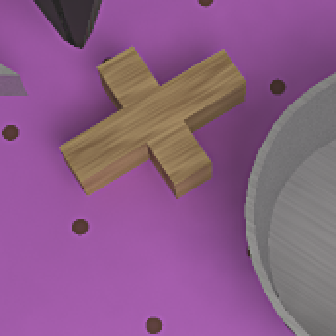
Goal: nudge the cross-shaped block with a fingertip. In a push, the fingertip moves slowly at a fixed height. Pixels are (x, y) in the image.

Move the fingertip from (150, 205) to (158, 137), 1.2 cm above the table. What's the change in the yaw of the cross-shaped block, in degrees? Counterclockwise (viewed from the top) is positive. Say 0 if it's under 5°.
11
